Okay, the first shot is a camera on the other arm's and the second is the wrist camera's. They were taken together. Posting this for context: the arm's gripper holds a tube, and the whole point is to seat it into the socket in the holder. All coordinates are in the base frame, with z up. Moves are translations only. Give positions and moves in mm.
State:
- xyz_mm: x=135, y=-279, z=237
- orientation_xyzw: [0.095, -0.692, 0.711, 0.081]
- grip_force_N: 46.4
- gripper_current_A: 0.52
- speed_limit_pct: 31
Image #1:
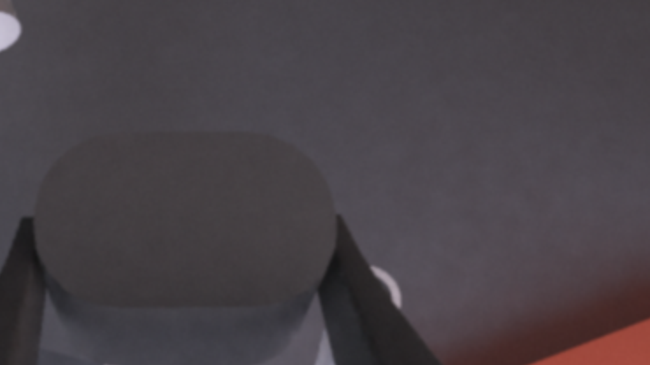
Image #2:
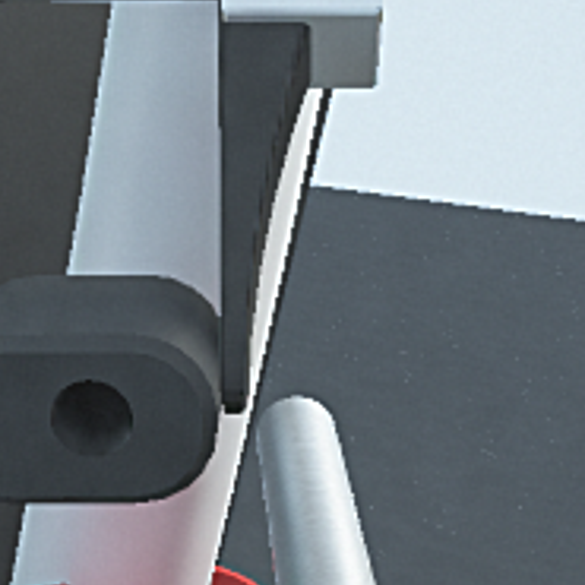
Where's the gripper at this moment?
x=135, y=-279, z=237
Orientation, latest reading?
[0.095, -0.692, 0.711, 0.081]
